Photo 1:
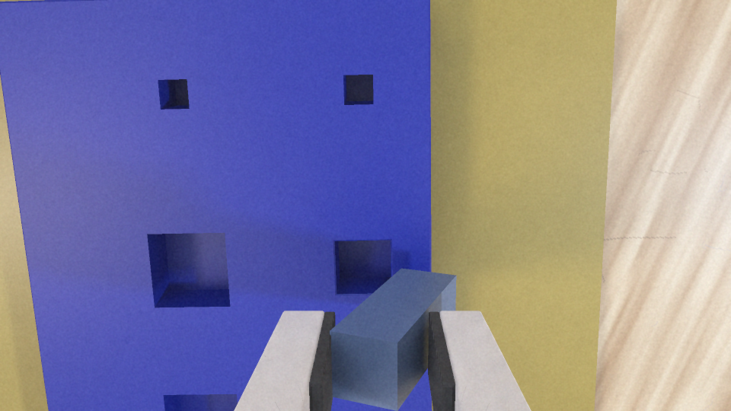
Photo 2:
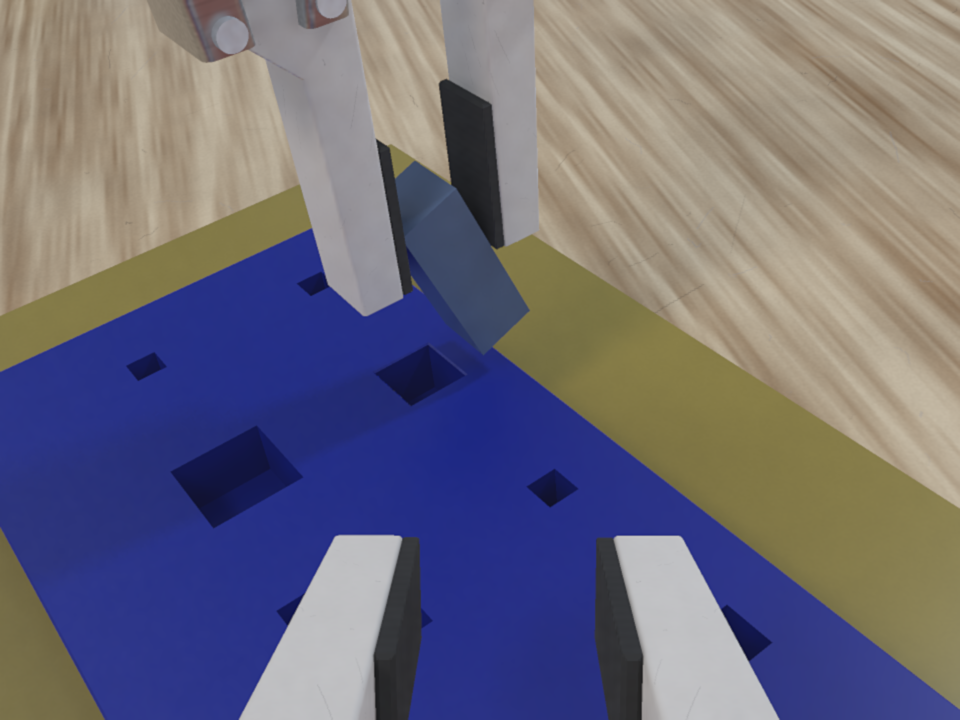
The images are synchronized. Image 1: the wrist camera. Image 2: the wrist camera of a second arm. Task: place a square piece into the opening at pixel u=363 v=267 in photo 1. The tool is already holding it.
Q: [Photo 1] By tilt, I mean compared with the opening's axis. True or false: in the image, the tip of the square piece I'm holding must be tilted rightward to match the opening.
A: False

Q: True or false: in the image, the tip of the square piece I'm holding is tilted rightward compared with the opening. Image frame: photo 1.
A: True

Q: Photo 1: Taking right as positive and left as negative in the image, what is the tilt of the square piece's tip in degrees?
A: 21.9°

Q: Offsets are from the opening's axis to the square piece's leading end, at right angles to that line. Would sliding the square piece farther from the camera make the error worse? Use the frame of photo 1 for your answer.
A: Yes

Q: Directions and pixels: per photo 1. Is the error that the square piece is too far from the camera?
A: Yes

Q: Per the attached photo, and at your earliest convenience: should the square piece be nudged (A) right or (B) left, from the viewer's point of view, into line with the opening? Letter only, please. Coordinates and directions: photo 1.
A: B
